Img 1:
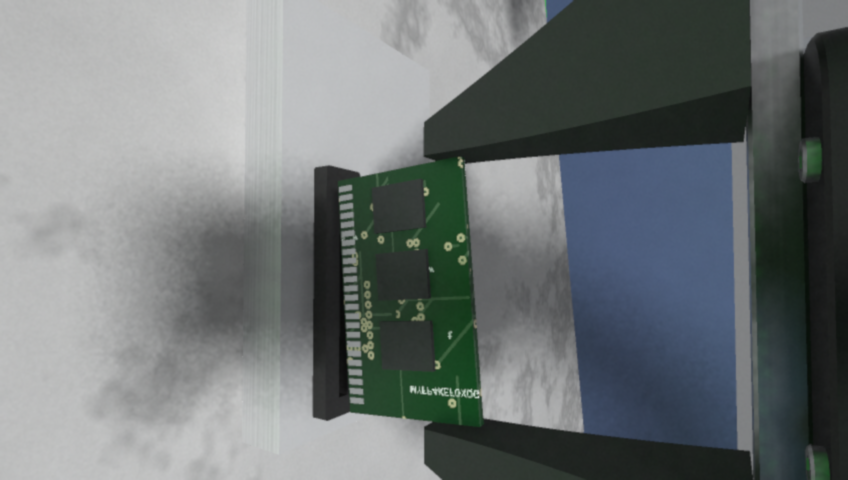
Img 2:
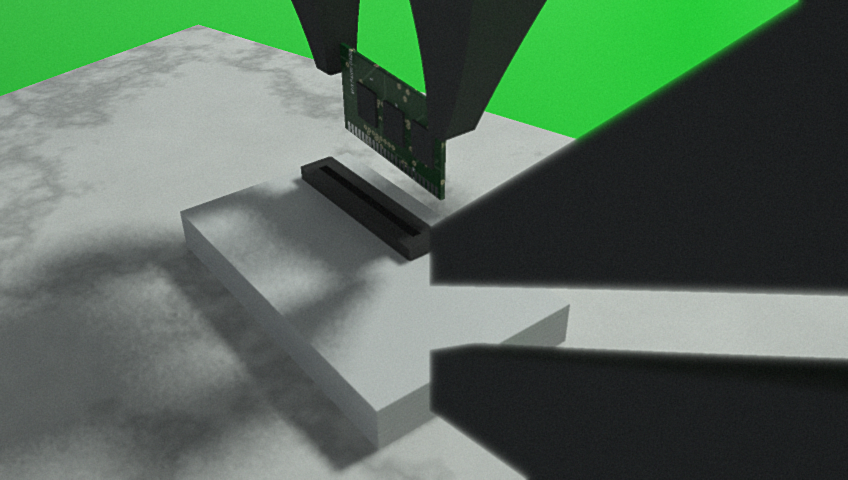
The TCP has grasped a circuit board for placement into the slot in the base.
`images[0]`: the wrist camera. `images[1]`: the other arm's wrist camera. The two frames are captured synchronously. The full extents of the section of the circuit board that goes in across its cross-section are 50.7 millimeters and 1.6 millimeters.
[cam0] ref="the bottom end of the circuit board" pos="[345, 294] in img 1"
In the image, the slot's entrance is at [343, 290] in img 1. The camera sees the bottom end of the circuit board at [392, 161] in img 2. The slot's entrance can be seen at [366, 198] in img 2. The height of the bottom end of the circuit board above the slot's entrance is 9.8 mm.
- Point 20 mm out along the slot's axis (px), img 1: [409, 294]
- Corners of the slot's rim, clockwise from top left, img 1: [339, 186], [348, 187], [347, 394], [338, 397]
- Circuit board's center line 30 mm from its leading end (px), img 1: [469, 288]
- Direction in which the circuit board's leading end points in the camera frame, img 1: [-0.86, 0.09, 0.50]
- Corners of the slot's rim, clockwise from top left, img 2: [318, 167], [326, 165], [421, 233], [412, 237]
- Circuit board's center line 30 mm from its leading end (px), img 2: [389, 76]
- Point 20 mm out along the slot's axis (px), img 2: [363, 141]
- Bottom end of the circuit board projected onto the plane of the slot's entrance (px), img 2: [392, 188]
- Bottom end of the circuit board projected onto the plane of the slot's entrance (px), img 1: [314, 293]

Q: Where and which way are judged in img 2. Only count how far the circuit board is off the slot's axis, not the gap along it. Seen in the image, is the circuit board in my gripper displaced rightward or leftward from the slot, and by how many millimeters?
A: Rightward, 8.4 mm

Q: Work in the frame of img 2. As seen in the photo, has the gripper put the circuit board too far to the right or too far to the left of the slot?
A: It has put it too far to the right.

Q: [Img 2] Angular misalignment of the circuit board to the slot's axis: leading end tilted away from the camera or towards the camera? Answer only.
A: Away

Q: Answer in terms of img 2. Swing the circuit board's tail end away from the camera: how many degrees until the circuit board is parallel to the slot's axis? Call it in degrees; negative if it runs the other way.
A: 5

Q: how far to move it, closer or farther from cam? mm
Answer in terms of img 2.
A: closer, 5.6 mm

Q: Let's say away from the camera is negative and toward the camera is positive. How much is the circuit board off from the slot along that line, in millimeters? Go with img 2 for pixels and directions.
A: -5.6 mm

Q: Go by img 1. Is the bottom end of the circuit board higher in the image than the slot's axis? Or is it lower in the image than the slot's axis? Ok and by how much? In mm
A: Lower, 0.9 mm

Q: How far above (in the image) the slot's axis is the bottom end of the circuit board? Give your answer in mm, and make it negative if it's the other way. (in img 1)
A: -0.9
